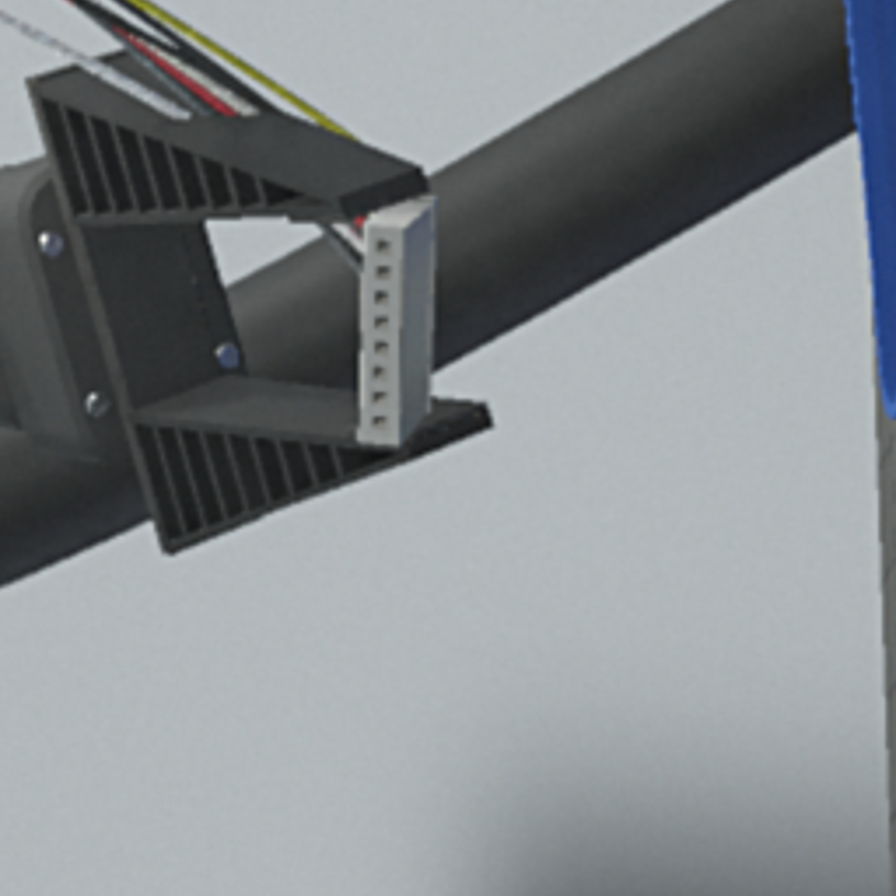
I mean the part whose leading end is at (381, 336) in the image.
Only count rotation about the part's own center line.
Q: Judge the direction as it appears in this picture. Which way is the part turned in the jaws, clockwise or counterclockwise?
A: clockwise
